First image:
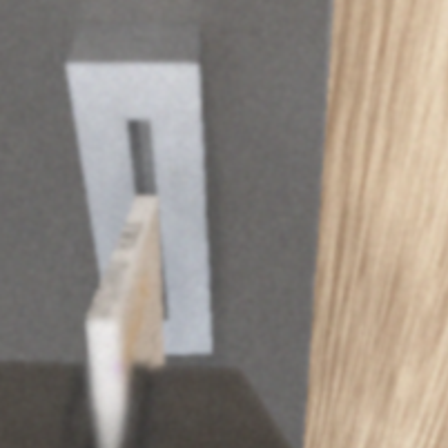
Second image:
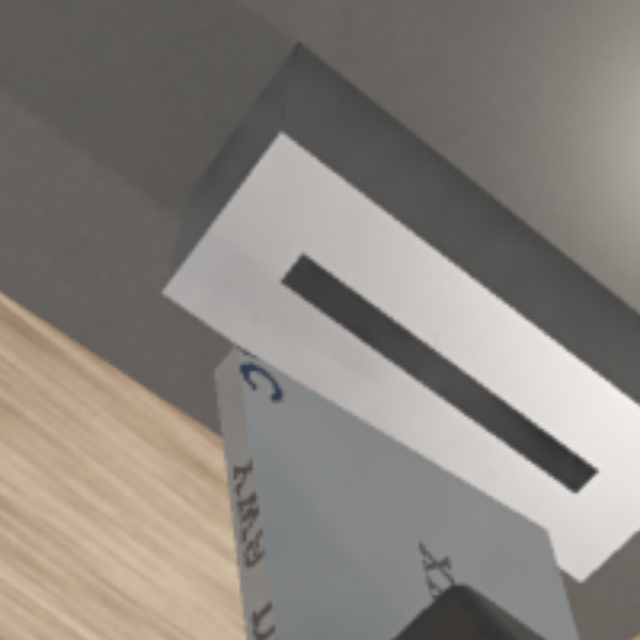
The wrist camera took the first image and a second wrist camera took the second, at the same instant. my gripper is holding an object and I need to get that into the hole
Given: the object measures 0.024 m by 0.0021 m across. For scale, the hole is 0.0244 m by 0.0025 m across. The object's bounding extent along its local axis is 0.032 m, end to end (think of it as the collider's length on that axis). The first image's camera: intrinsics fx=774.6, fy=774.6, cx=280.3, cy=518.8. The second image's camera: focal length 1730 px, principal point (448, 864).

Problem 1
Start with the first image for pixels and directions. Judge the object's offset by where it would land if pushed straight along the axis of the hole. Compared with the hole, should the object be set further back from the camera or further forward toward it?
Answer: Further forward
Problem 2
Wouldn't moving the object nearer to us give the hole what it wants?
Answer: Yes
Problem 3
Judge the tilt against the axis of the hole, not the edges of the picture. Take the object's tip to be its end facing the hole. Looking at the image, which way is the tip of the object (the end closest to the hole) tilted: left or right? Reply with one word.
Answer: right
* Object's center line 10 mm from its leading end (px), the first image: (143, 349)
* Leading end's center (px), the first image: (152, 310)
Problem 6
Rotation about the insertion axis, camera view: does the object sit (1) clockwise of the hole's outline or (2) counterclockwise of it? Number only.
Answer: 1
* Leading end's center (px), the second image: (391, 453)
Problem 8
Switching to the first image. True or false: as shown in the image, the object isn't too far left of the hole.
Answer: True
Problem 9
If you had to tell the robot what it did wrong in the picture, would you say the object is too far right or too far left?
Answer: I'd say it's too far right.
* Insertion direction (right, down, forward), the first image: [-0.06, -0.75, 0.66]
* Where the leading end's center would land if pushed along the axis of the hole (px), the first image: (156, 257)
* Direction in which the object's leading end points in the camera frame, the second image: [-0.15, -0.79, 0.59]
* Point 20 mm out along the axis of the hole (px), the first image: (140, 332)
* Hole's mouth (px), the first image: (149, 230)
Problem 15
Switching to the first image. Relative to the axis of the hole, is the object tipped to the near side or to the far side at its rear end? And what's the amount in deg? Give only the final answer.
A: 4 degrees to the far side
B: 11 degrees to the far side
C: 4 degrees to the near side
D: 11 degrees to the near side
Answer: D
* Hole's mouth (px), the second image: (446, 380)
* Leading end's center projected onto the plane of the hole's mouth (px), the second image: (399, 354)
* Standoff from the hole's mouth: 11 mm
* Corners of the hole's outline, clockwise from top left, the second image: (302, 252), (600, 470), (575, 494), (279, 282)
